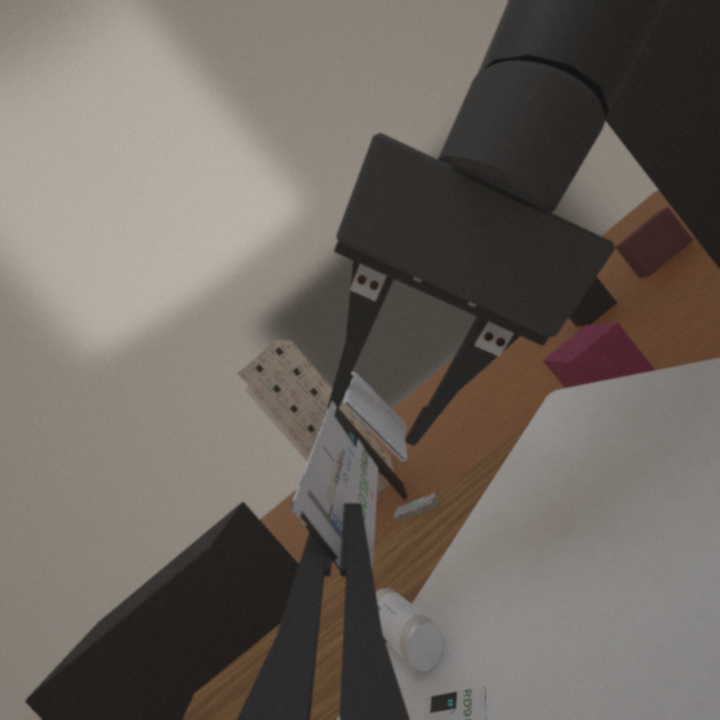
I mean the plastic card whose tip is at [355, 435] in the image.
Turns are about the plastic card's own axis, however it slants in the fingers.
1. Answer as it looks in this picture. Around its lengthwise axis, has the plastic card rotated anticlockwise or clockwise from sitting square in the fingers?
Anticlockwise
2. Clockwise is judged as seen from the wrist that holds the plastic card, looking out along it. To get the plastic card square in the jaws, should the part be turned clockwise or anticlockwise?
Clockwise
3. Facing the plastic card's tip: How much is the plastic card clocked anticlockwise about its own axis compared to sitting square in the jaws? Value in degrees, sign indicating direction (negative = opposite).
-30
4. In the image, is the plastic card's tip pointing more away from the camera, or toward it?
Away
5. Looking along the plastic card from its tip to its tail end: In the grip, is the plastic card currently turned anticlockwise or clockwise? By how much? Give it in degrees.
30° clockwise
